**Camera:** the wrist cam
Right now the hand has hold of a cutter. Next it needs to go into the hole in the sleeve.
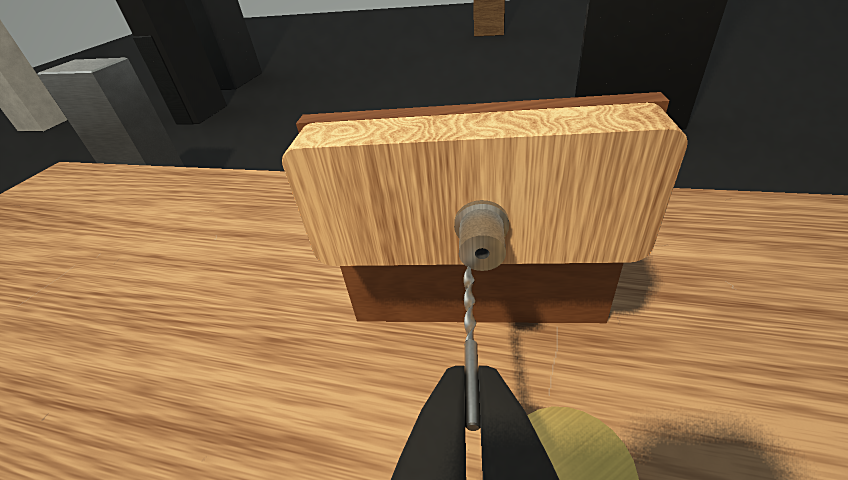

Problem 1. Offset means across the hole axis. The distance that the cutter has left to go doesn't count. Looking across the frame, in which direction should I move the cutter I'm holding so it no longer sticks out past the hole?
To the right.
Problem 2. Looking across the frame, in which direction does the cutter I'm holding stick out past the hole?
To the left.
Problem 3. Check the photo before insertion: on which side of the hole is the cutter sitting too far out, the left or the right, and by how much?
The left, 4.5 mm
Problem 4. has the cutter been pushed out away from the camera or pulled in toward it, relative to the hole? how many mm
pushed out away from the camera, 6.7 mm
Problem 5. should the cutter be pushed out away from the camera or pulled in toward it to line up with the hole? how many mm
pulled in toward the camera, 6.7 mm
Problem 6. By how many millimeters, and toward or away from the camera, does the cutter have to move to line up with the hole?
6.7 mm toward the camera.
